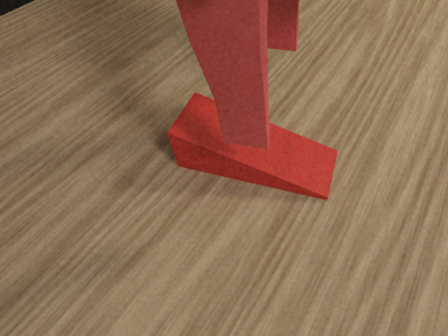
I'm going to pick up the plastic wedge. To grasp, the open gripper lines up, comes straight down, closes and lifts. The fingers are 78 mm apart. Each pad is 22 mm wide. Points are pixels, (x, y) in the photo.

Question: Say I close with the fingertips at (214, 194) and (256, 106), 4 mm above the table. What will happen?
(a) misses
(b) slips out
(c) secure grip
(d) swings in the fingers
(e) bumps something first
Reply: c
